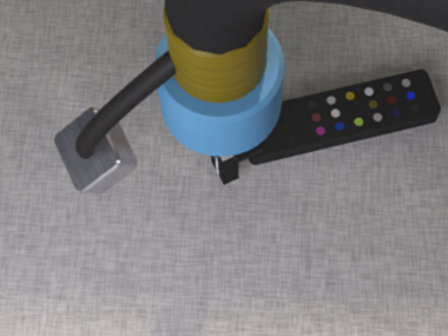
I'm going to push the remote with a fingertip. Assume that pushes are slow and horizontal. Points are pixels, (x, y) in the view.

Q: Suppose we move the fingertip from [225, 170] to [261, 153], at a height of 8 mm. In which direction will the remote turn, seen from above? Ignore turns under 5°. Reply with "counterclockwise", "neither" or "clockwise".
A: neither
